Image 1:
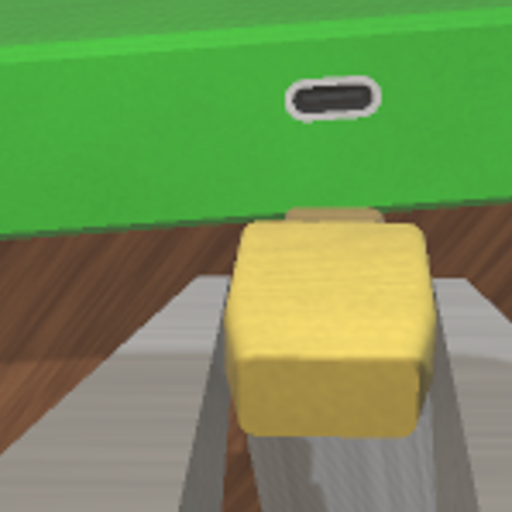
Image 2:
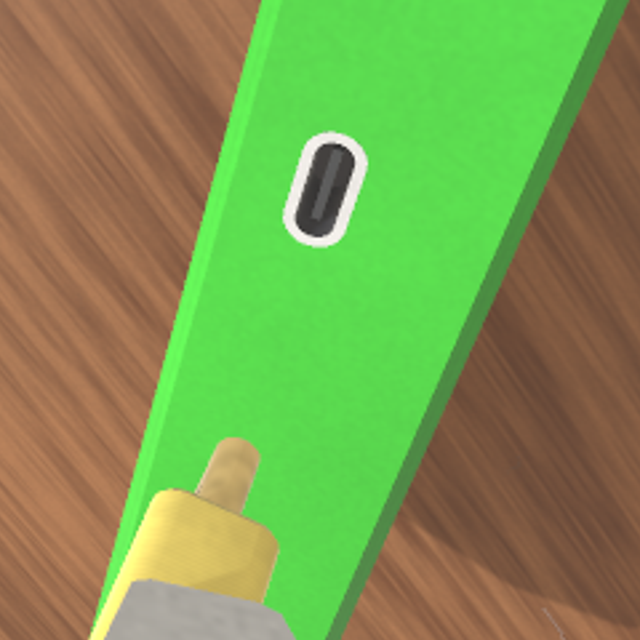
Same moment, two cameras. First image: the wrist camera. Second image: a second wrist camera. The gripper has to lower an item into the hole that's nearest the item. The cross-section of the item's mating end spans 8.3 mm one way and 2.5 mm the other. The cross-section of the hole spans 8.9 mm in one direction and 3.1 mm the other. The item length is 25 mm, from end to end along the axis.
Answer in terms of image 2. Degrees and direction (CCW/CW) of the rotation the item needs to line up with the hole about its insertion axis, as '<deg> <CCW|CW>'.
5 CCW

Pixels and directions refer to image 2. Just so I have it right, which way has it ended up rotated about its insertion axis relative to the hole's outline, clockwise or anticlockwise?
Clockwise
